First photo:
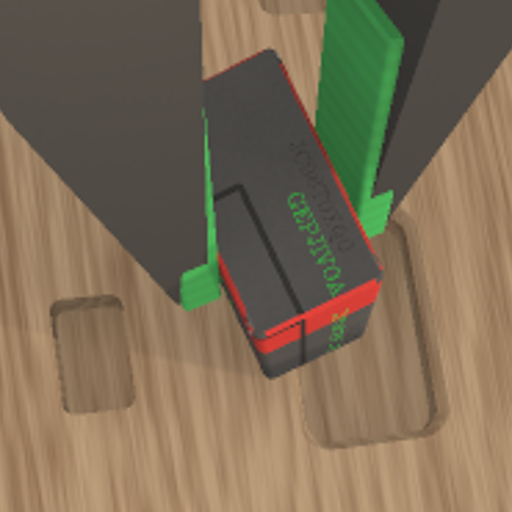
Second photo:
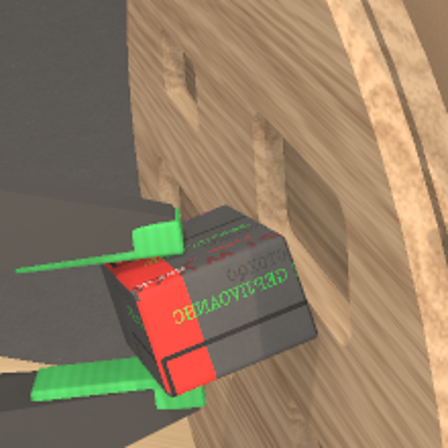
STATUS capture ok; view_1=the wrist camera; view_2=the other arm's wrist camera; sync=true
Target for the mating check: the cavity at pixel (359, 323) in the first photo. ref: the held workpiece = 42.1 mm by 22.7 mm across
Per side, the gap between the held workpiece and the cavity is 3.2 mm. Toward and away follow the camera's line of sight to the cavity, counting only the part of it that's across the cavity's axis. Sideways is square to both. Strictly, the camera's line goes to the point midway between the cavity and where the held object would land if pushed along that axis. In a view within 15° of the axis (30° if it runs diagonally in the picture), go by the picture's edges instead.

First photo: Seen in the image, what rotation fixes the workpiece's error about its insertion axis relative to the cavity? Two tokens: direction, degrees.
clockwise 16
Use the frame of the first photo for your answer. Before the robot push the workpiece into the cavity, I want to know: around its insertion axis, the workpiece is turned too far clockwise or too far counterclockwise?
Too far counterclockwise
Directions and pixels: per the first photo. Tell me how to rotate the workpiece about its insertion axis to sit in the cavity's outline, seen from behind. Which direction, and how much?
Clockwise, 16 degrees
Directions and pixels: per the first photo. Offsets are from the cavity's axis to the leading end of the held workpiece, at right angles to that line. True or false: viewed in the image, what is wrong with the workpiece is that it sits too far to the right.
False
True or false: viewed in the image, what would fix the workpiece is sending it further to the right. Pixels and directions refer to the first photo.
True
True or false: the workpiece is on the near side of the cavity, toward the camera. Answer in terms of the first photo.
False
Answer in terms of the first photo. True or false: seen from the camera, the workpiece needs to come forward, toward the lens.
True
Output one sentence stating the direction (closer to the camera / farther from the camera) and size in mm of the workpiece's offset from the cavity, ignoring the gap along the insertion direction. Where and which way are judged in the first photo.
The workpiece is 1.3 mm farther from the camera.
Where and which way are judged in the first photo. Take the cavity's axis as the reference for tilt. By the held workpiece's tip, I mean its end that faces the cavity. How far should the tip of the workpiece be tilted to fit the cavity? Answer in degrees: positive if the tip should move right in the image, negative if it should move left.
-7°
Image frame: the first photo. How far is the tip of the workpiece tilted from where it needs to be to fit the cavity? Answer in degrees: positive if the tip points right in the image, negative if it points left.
+7°
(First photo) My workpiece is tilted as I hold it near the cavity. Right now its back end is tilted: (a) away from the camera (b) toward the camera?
b
